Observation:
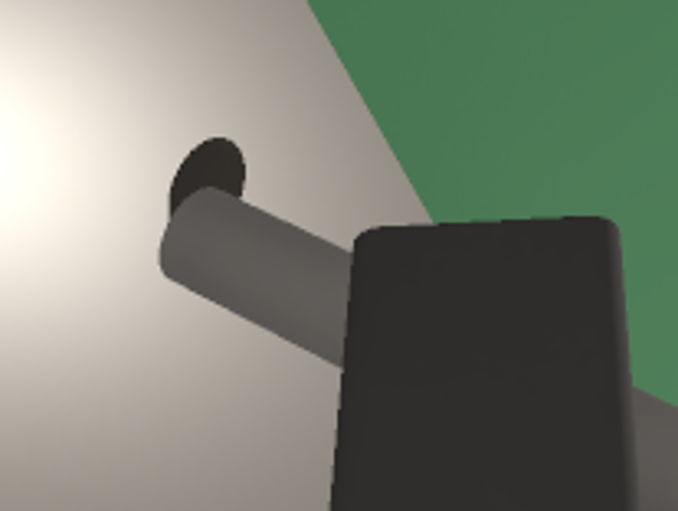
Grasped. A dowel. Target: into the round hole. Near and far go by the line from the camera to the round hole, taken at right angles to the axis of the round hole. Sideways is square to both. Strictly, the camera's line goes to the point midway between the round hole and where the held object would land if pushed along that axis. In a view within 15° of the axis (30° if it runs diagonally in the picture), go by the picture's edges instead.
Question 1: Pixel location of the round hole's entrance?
(207, 189)

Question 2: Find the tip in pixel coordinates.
(194, 234)

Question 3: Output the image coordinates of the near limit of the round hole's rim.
(174, 176)

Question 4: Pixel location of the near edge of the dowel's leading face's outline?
(167, 224)

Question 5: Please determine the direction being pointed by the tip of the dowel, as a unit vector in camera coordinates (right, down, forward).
[-0.84, -0.29, 0.46]

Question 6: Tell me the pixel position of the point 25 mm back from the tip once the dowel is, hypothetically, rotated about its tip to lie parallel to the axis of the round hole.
(636, 414)

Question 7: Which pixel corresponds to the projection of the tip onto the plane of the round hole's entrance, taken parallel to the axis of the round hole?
(154, 218)

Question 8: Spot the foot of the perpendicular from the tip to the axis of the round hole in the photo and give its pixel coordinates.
(246, 204)

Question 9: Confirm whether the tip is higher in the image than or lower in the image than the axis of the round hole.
Lower

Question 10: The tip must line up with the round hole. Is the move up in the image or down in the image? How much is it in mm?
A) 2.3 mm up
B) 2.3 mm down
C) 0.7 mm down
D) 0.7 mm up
A

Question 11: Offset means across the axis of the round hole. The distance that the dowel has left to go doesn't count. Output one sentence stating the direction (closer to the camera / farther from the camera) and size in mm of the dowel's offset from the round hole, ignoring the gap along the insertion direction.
The dowel is 2.9 mm closer to the camera.

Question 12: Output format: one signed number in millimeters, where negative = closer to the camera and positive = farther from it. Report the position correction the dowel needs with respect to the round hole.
2.9

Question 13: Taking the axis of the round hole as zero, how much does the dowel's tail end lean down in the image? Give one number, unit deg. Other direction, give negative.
4

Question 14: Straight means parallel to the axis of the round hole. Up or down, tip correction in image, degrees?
Down 4°

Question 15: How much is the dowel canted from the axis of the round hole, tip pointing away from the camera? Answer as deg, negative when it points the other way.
-6
